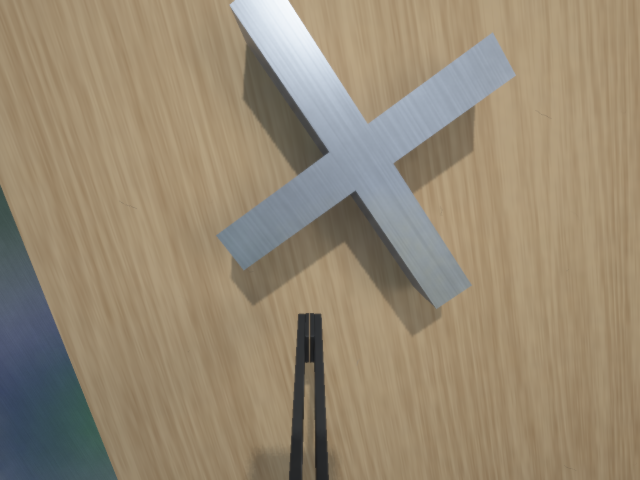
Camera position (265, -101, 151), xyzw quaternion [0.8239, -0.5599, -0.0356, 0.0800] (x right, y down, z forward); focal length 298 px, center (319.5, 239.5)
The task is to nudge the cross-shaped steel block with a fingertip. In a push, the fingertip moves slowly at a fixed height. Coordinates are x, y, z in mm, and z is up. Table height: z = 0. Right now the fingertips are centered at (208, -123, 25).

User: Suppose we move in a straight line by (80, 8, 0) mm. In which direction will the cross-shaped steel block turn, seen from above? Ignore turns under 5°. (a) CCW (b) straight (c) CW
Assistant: b

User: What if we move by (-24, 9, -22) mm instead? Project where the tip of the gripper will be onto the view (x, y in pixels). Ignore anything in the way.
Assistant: (277, 340)

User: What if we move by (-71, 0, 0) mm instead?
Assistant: (256, 453)

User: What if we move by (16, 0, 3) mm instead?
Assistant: (323, 296)

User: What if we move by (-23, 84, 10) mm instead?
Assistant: (96, 317)

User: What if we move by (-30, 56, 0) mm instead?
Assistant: (168, 341)

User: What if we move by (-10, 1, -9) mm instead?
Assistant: (299, 334)

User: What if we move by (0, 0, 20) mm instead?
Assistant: (309, 349)
